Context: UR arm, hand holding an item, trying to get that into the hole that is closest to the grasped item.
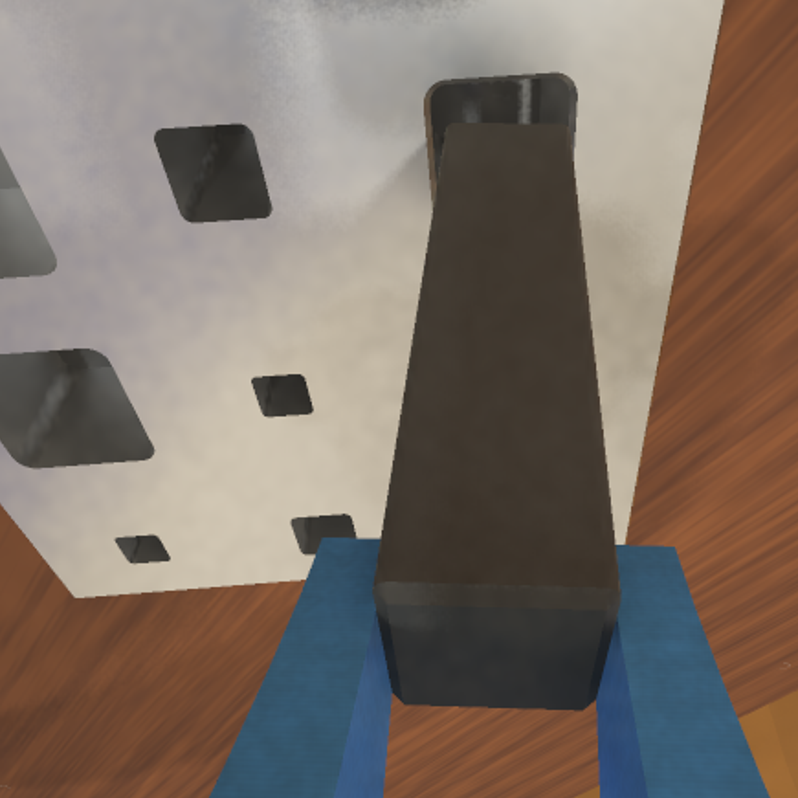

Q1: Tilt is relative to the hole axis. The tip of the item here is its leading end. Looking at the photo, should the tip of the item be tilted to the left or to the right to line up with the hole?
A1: To the left.
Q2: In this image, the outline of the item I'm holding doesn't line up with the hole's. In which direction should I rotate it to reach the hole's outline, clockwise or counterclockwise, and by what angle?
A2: Counterclockwise, 2°.
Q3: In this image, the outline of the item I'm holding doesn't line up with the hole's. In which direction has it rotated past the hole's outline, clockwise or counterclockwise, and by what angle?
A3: Clockwise, 2°.
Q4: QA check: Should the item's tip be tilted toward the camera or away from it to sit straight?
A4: The tip should be tilted 2° toward the camera.
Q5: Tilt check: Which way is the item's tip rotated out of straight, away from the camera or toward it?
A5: The tip is rotated 2° away from the camera.
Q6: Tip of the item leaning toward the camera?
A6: No
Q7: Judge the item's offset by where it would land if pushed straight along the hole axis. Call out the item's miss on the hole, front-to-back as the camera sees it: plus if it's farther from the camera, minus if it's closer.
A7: +2.8 mm
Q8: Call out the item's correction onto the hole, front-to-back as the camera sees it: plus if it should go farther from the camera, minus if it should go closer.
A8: -2.8 mm
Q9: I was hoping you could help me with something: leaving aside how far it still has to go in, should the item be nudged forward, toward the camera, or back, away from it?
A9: forward
